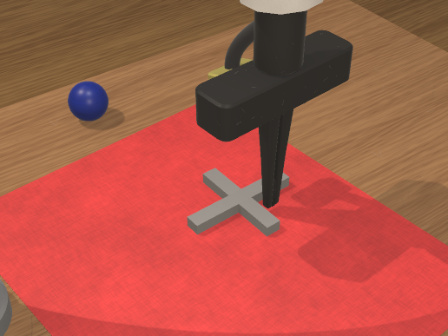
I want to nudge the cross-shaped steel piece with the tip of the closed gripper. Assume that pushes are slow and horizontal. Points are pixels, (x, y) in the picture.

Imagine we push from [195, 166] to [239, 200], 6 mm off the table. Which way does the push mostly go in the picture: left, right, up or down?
right

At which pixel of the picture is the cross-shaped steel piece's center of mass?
[239, 200]

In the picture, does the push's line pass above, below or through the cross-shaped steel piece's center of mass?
Through it

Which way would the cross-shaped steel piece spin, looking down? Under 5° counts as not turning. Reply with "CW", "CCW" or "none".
none
